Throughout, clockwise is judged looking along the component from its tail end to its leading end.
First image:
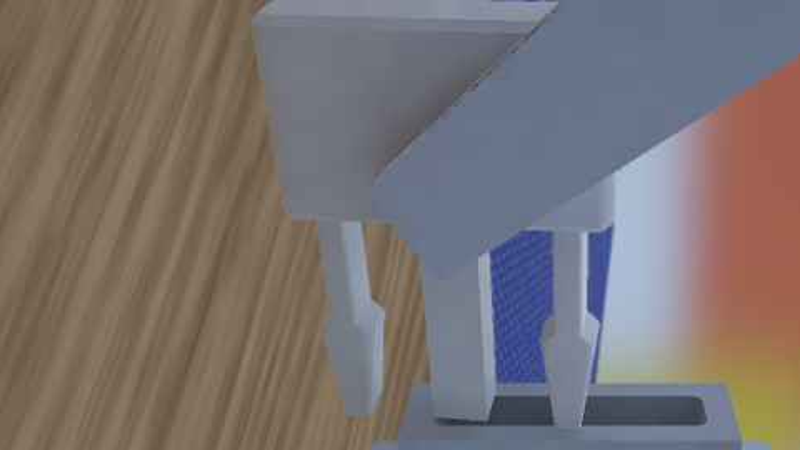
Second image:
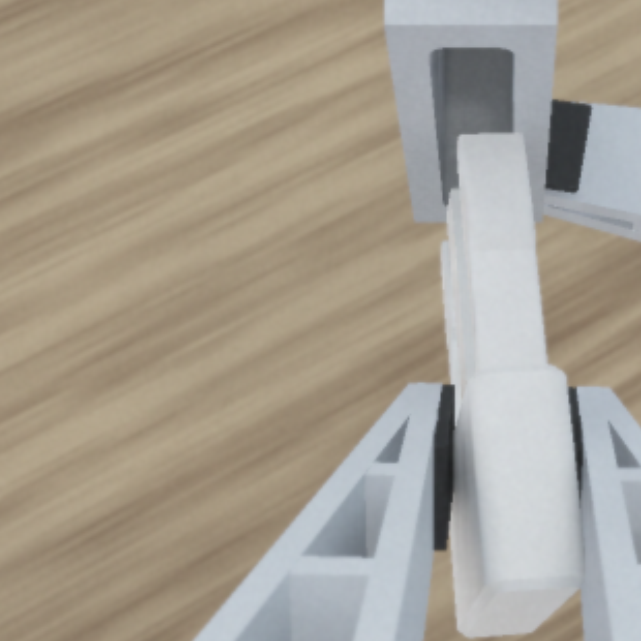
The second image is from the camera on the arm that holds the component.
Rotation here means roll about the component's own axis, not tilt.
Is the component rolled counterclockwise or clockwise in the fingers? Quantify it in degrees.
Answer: Clockwise, 6°

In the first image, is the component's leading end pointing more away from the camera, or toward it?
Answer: Away

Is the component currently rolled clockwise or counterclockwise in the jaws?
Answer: Clockwise
